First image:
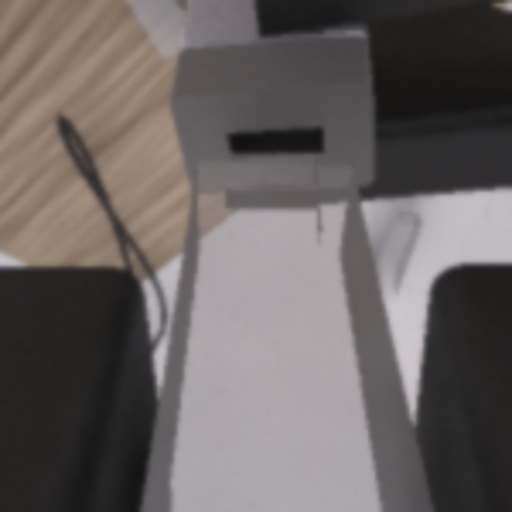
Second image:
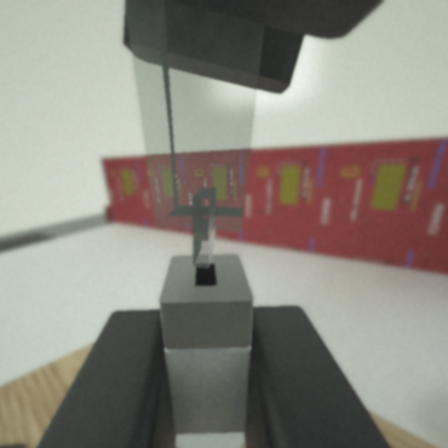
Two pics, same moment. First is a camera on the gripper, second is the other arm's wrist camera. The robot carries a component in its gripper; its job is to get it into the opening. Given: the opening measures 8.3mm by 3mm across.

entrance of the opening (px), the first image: [276, 143]
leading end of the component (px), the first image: [270, 162]
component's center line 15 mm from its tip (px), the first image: [274, 302]
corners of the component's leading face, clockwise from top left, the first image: [227, 152], [315, 154], [313, 172], [227, 170]
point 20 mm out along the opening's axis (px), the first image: [269, 337]
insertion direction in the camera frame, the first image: [0.02, -0.72, 0.70]
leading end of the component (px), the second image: [204, 257]
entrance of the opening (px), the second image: [205, 273]
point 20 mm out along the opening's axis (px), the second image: [201, 108]
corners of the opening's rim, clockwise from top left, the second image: [195, 263], [214, 263], [217, 285], [194, 286]
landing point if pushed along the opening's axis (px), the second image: [205, 272]
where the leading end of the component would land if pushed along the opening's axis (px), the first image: [271, 144]
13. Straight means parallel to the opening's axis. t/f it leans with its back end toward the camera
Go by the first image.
true
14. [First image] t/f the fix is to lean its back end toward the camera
false
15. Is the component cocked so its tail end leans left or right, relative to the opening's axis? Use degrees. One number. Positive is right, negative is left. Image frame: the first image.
2.6
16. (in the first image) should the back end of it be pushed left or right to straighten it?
left
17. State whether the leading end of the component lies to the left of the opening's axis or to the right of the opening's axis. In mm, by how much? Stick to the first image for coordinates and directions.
0 mm
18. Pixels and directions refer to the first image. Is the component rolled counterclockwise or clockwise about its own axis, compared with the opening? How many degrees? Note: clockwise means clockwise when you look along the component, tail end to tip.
8.6 degrees clockwise
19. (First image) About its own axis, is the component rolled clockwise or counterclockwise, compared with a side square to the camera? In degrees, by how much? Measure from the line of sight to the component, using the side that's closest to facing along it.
3.8 degrees clockwise
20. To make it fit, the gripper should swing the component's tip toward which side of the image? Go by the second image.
Right
